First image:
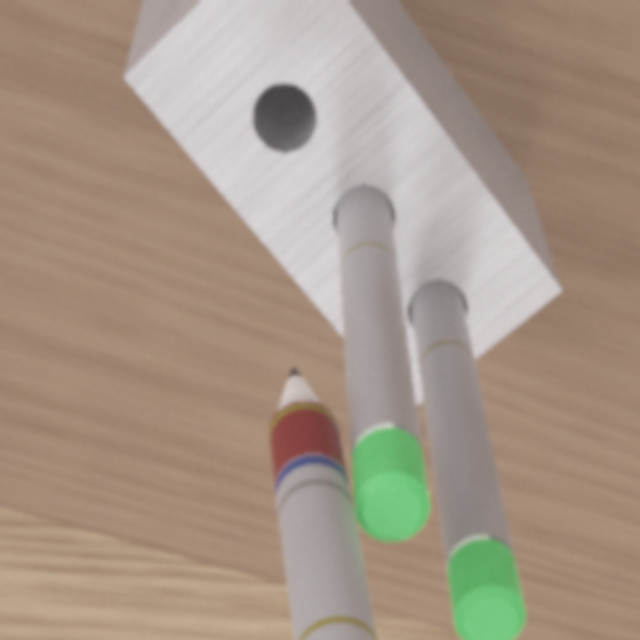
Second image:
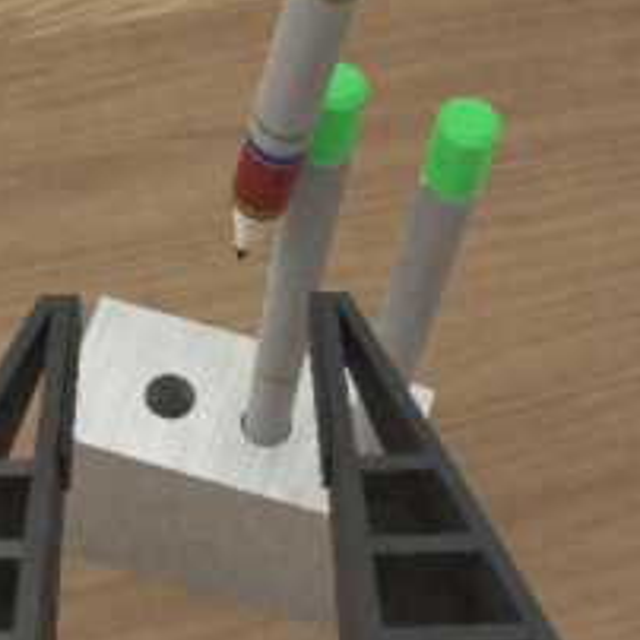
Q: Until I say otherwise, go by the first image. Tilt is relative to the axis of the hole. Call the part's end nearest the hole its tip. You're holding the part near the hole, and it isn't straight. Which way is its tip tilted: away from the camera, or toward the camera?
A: toward

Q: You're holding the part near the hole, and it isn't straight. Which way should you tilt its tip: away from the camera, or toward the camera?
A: away

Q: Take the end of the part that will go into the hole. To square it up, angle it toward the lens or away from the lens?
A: Away from the lens

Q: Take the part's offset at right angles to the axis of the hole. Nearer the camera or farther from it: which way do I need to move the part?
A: Nearer the camera.

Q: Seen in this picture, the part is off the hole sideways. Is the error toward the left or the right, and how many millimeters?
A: Toward the right, 1.1 mm

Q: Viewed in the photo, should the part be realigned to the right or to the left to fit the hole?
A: Left

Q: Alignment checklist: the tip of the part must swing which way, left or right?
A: right
